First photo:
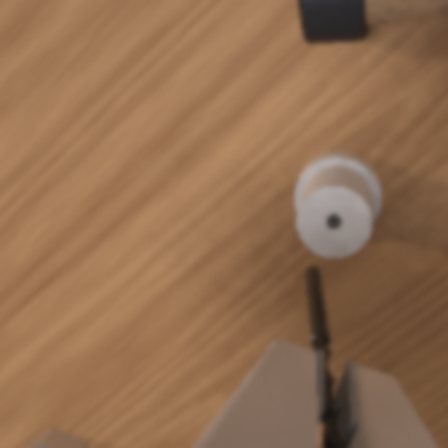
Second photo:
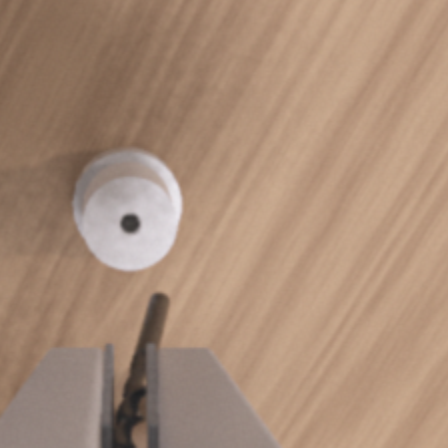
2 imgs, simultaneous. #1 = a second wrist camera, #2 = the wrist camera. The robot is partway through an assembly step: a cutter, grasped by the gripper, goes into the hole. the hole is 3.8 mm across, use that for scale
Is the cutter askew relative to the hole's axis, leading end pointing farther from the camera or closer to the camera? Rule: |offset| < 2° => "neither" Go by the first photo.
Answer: neither
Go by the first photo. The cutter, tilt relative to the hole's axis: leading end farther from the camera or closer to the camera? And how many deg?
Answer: closer, 1°
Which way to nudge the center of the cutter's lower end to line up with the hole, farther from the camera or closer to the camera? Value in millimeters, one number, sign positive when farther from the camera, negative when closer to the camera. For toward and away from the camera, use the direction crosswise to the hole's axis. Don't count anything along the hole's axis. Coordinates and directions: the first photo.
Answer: 4
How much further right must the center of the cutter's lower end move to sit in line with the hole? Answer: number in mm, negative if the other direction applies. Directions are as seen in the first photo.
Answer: 3
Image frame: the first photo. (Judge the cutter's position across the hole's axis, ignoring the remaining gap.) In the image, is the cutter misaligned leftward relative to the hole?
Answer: Yes
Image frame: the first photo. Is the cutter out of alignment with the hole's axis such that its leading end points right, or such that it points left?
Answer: left
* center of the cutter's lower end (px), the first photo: (312, 272)
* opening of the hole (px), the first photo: (334, 222)
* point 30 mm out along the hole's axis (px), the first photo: (326, 271)
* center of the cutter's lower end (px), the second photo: (159, 301)
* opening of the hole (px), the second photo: (130, 224)
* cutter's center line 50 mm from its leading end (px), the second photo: (127, 423)
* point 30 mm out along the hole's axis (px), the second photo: (135, 263)
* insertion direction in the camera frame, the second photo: [-0.03, -0.33, 0.94]
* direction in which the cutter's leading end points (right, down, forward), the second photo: [0.10, -0.34, 0.94]
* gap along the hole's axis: 41 mm
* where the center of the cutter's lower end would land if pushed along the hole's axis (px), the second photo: (147, 241)
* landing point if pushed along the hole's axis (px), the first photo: (325, 205)
